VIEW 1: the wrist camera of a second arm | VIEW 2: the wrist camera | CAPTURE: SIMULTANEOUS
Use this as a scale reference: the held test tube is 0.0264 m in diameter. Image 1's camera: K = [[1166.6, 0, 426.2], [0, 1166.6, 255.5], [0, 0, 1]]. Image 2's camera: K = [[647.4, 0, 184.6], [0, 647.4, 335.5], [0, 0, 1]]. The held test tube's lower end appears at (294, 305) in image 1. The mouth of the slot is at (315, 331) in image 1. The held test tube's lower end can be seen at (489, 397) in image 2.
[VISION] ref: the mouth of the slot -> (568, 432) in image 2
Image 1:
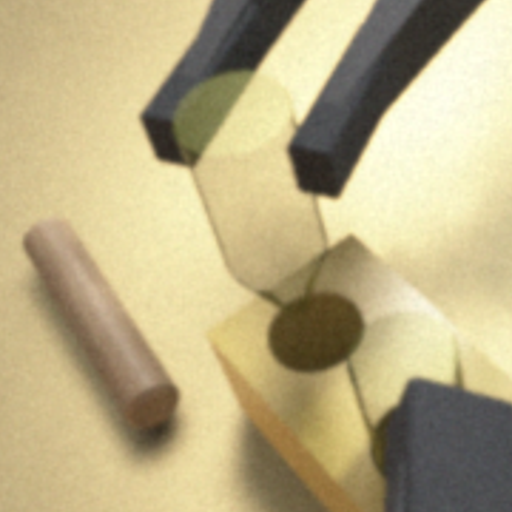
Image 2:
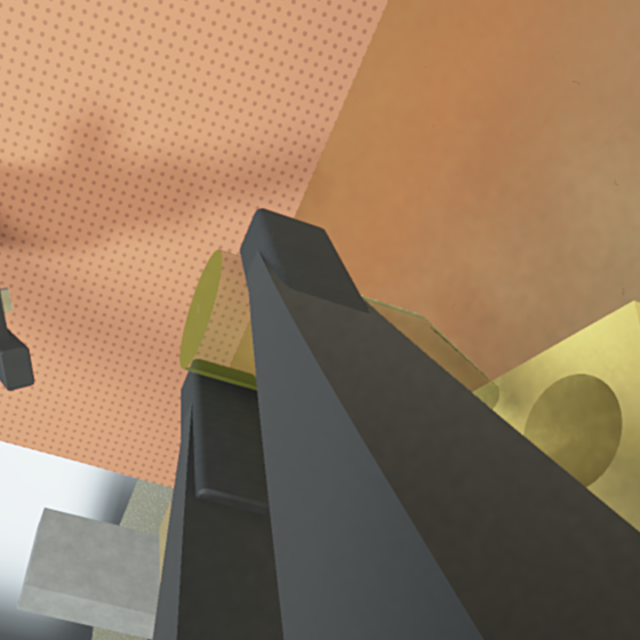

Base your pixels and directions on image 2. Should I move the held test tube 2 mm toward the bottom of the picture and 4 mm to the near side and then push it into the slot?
Yes. It's already straight, so go ahead.
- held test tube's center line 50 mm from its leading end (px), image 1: (253, 177)
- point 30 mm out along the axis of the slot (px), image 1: (293, 265)
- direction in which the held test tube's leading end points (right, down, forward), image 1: [0.10, 0.63, 0.77]
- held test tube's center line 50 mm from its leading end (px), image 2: (290, 336)
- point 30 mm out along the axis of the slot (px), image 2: (454, 396)
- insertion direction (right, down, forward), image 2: [0.94, 0.29, 0.17]
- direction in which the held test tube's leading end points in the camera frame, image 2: [0.94, 0.28, 0.17]
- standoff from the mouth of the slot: 19 mm
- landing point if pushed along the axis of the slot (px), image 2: (557, 419)
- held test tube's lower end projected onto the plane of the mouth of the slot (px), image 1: (308, 345)
